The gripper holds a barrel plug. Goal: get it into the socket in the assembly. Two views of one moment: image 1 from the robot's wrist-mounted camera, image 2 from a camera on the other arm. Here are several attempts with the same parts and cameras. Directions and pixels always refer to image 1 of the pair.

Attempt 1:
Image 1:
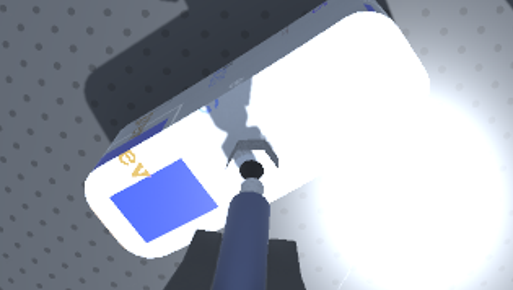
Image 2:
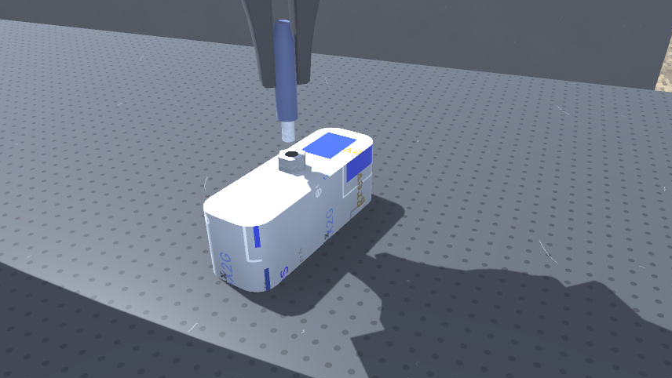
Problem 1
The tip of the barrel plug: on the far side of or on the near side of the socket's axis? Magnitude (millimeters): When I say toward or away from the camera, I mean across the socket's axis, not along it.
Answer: 1 mm to the far side
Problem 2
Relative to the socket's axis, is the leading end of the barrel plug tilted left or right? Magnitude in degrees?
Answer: 0 deg
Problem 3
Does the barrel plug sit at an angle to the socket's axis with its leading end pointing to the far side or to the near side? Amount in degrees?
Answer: 0 deg
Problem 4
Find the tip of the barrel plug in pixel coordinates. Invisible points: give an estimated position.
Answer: (252, 186)

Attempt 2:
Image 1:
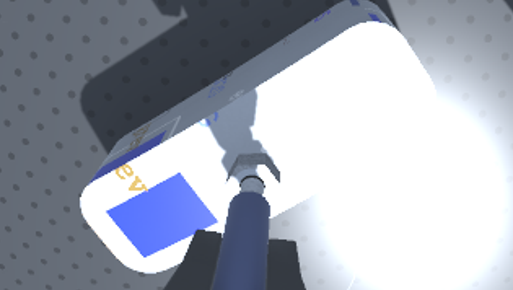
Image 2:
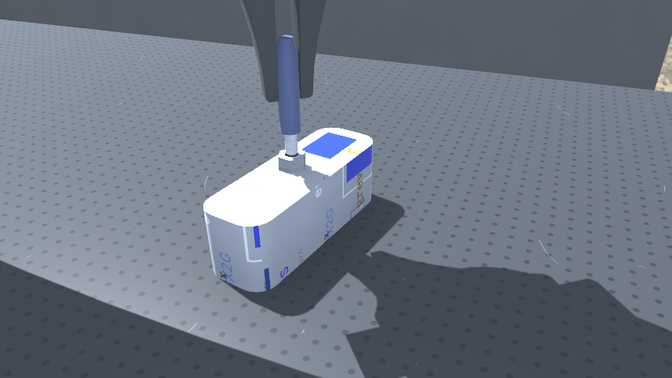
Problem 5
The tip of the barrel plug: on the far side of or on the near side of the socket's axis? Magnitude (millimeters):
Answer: 0 mm
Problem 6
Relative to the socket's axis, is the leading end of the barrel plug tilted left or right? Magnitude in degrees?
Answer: 0 deg
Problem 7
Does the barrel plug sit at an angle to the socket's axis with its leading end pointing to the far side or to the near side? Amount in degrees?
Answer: 0 deg
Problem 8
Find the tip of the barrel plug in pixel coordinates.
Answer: (252, 186)

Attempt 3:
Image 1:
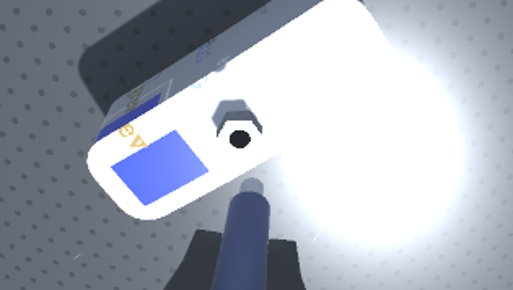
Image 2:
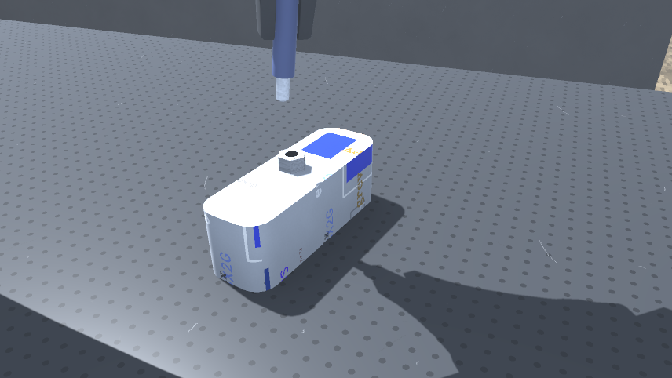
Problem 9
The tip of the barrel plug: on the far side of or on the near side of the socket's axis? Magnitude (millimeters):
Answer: 1 mm to the near side
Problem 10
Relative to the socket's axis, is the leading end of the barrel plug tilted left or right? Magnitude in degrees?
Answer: 4 deg right
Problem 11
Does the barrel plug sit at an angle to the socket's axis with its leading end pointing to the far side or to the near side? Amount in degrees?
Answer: 5 deg to the far side
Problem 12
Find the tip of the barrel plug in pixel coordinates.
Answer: (252, 186)

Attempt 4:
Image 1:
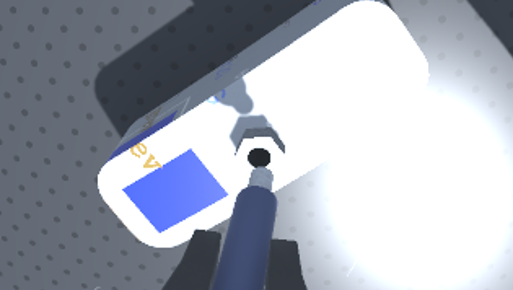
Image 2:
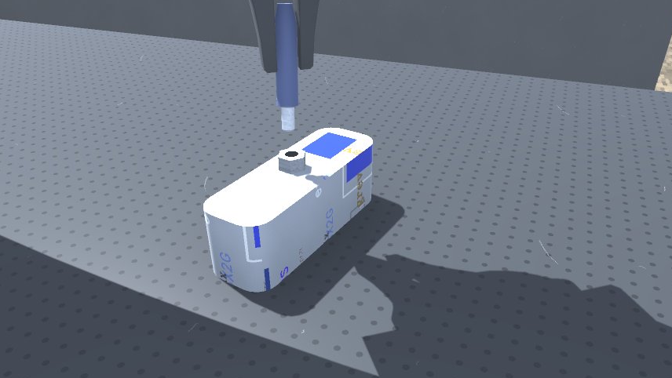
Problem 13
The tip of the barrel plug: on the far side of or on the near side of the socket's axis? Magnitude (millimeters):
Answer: 1 mm to the near side
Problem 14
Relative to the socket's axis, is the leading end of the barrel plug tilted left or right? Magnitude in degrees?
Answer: 3 deg right
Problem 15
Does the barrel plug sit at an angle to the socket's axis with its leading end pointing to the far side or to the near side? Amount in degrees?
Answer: 9 deg to the near side
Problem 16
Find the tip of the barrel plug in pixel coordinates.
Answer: (262, 174)
